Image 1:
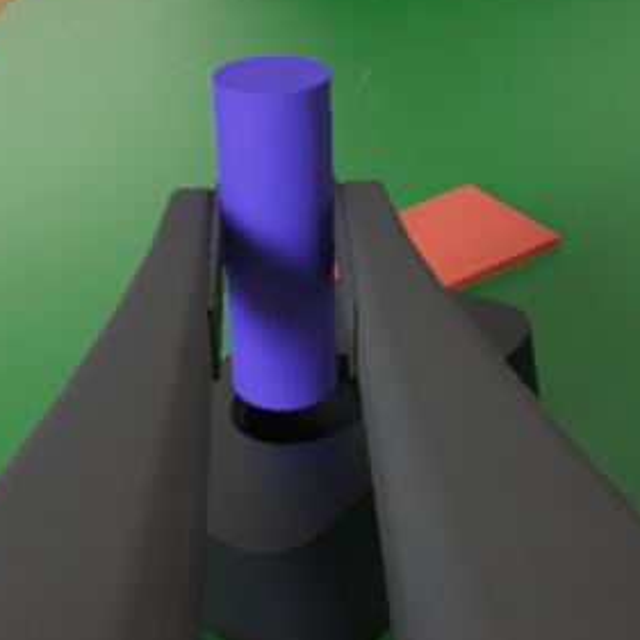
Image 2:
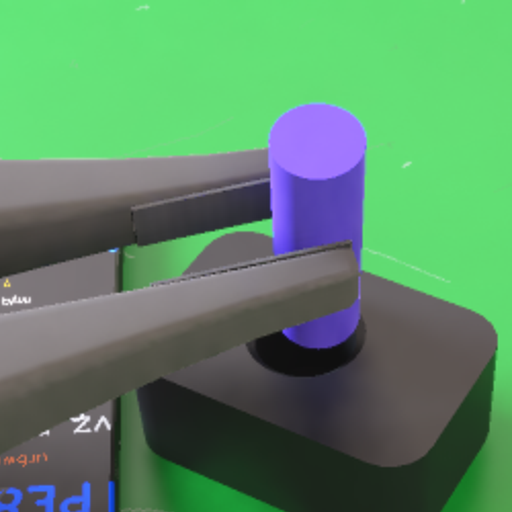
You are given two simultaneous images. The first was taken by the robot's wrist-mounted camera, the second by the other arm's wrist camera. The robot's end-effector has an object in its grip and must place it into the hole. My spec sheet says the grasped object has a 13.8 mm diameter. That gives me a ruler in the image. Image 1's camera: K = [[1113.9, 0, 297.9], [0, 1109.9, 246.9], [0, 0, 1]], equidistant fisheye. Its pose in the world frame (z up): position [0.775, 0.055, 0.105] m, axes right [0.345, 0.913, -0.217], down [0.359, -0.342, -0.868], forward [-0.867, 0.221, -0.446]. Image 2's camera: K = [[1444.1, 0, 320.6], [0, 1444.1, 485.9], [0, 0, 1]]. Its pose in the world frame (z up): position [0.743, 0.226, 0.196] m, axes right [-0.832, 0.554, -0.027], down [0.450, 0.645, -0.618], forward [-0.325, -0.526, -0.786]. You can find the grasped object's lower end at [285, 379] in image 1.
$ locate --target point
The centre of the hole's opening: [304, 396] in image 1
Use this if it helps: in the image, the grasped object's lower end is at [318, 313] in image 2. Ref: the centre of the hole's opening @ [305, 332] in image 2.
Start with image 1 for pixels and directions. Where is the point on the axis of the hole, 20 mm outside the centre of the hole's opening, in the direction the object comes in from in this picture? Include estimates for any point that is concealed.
[270, 266]
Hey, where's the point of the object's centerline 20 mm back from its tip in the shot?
[279, 247]
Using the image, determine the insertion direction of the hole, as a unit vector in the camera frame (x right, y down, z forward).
[0.22, 0.87, 0.45]
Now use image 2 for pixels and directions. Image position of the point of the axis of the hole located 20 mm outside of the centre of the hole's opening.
[300, 242]
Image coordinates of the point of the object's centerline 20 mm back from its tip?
[317, 240]
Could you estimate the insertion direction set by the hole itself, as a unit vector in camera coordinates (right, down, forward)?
[0.03, 0.62, 0.79]
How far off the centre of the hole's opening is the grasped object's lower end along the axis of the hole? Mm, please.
1.4 mm
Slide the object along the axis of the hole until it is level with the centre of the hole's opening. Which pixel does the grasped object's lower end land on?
[318, 320]
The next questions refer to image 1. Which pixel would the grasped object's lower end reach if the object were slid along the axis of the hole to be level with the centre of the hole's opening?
[287, 387]
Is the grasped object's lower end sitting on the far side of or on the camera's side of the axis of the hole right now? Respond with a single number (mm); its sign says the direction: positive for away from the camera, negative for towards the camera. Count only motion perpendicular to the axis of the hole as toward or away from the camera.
3.1
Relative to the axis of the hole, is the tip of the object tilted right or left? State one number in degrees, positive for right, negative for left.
-10.4
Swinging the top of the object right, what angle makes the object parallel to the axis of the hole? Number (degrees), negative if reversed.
-10.4
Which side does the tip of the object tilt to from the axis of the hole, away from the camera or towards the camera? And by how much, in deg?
2.5° away
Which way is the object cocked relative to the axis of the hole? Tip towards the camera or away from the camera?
away
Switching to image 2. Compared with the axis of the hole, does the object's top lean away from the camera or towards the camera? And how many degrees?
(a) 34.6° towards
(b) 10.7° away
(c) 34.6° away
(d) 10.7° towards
d
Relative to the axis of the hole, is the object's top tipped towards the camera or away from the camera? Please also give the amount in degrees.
10.7° towards
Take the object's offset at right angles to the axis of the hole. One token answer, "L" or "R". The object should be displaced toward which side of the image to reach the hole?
L
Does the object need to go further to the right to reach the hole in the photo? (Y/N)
N
